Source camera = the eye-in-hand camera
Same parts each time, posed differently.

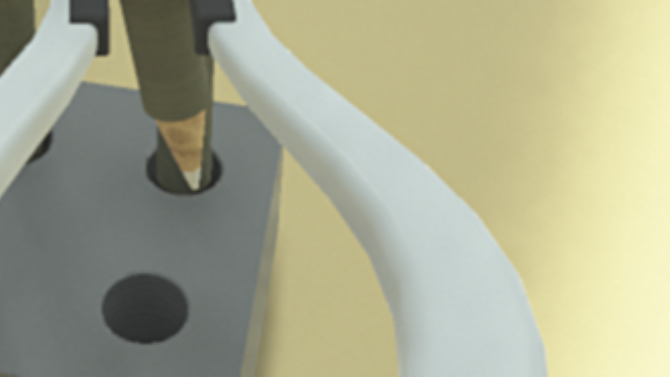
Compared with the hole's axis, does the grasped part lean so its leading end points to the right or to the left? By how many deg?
10.1° right

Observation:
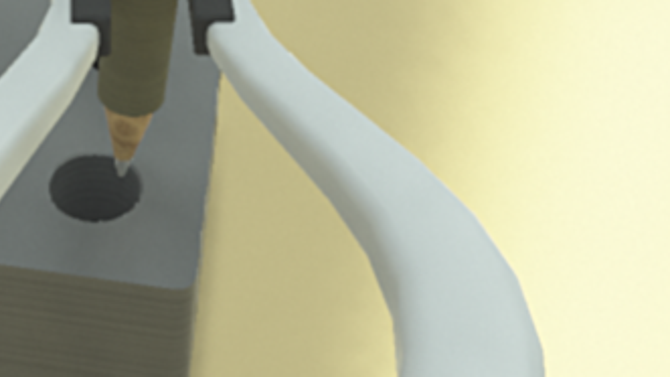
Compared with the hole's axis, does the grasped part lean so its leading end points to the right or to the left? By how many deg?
3.4° left
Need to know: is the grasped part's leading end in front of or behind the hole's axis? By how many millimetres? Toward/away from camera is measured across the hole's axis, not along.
3 mm behind

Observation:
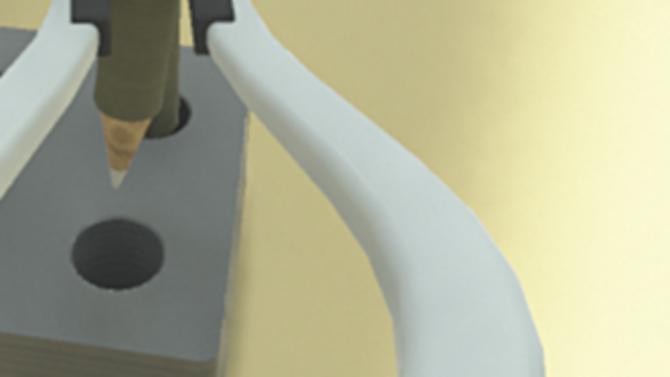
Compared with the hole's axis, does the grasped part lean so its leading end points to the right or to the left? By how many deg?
6.2° left
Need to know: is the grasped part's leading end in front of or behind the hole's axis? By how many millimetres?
6 mm behind

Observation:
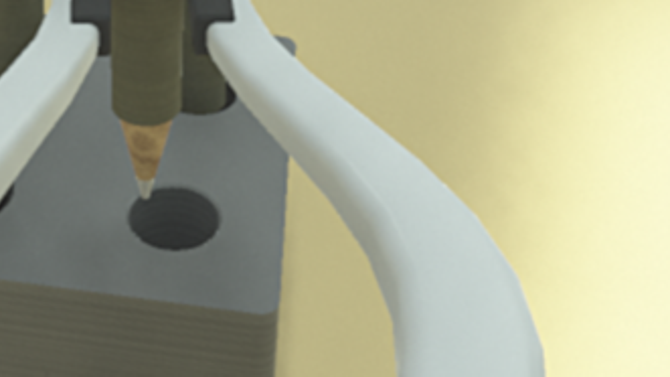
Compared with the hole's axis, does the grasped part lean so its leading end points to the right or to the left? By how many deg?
0.1° left
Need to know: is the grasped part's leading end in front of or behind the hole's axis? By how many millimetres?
3 mm in front

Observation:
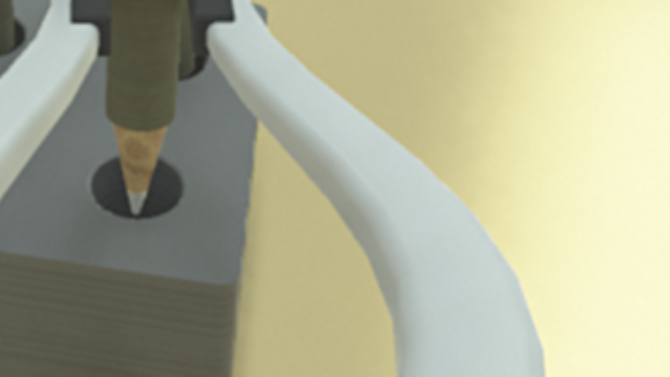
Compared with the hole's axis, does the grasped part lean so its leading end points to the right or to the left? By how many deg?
0.6° left
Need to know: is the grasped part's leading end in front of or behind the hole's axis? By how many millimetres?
7 mm in front

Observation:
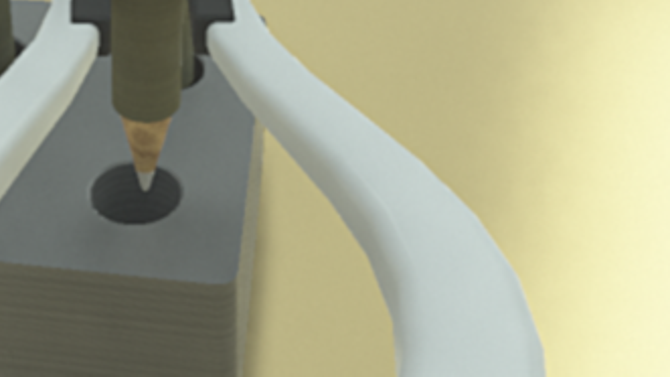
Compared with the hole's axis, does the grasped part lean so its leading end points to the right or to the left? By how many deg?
2.0° left
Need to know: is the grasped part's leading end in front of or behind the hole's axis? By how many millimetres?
1 mm in front

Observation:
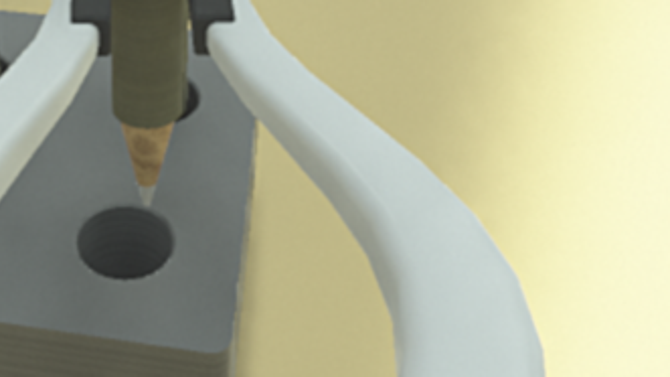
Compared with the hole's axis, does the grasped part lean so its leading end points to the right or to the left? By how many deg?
0.3° right
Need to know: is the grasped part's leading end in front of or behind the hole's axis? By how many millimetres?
6 mm behind

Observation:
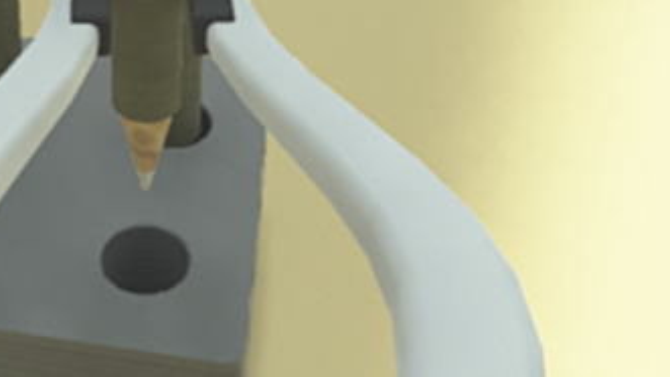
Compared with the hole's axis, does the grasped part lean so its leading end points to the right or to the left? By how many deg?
0.0°
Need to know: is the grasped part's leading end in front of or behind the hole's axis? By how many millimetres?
0 mm
